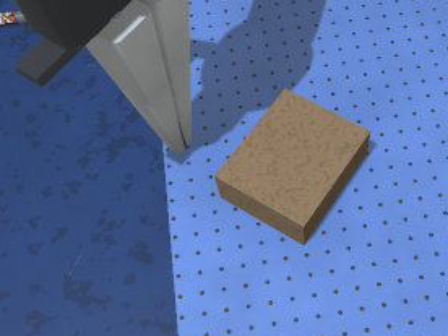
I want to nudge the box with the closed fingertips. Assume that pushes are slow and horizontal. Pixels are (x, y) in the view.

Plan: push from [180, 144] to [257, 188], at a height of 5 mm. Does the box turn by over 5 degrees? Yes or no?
Yes
